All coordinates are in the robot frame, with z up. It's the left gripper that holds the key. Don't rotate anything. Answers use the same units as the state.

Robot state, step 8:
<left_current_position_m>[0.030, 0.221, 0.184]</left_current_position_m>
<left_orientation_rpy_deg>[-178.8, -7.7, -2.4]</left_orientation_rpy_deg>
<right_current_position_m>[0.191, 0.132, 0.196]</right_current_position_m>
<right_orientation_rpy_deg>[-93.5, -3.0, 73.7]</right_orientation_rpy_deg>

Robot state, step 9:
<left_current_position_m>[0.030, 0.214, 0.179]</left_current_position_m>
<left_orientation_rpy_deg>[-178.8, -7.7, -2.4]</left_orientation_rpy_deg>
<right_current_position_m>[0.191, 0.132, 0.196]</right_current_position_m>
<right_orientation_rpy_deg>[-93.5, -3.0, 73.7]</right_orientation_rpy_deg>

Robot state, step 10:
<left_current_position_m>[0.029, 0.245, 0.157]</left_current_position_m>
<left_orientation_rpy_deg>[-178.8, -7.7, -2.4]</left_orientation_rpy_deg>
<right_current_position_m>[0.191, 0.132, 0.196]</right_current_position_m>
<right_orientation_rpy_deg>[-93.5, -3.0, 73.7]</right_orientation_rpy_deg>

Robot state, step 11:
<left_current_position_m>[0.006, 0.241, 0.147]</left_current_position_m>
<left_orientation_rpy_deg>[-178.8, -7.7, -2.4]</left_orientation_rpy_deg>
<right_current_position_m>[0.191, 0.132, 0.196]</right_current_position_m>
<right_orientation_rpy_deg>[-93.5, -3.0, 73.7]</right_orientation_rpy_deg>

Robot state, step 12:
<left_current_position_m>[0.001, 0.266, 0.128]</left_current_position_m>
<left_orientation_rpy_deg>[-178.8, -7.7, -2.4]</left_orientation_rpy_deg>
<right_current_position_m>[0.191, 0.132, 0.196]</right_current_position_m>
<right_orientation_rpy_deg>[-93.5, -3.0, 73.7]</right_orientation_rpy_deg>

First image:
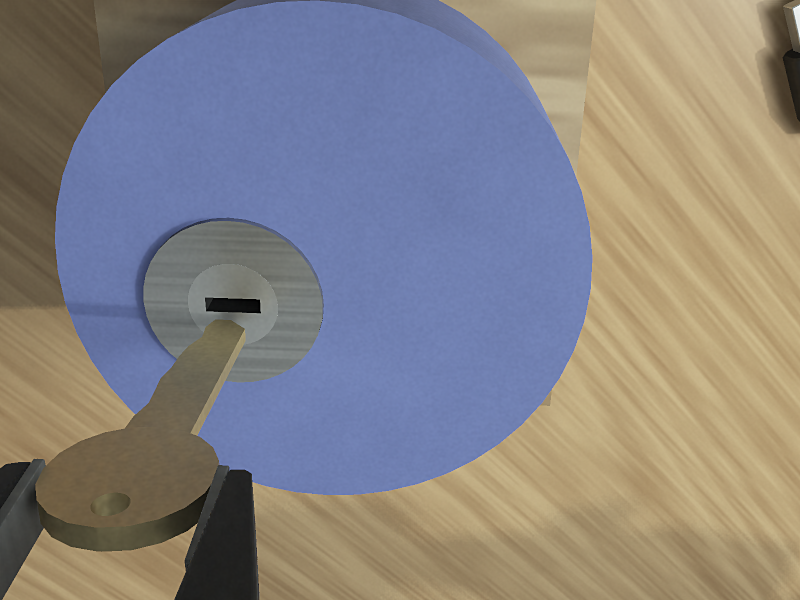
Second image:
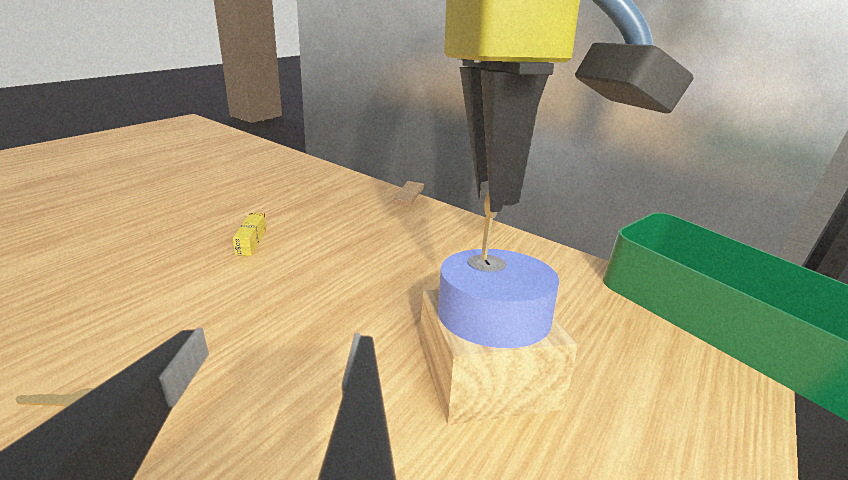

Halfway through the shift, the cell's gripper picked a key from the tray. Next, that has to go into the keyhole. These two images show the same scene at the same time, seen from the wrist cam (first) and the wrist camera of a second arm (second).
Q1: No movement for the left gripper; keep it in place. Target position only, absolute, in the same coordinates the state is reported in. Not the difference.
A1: [0.001, 0.266, 0.128]
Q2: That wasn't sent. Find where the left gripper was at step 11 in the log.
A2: [0.006, 0.241, 0.147]
